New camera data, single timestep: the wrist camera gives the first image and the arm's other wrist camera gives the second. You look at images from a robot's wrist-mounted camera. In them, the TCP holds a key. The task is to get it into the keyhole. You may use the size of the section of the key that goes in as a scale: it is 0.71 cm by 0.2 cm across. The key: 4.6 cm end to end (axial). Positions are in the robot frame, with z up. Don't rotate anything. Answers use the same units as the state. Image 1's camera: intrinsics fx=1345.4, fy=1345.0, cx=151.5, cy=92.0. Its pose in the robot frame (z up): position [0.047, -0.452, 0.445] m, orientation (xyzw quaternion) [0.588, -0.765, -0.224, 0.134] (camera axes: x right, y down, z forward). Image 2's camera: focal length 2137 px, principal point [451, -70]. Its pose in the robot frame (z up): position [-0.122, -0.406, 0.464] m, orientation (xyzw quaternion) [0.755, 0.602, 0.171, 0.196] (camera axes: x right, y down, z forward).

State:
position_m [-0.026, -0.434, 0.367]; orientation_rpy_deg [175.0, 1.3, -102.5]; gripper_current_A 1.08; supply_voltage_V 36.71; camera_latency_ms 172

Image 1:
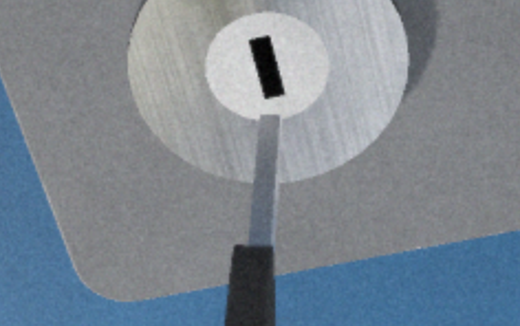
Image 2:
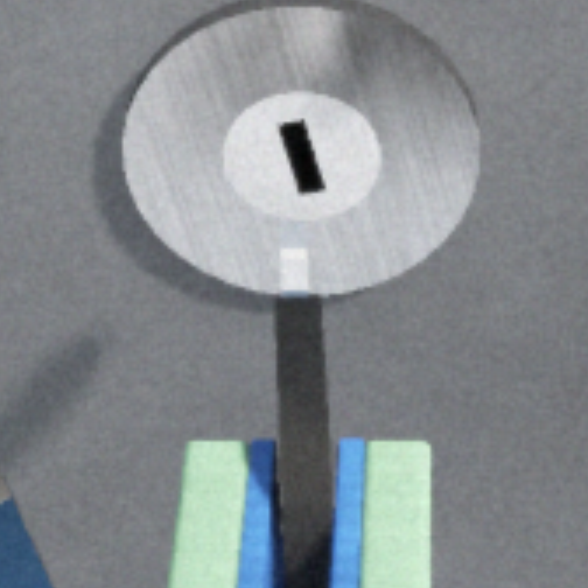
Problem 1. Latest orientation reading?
[175.0, 1.3, -102.5]
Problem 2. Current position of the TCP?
[-0.026, -0.434, 0.367]
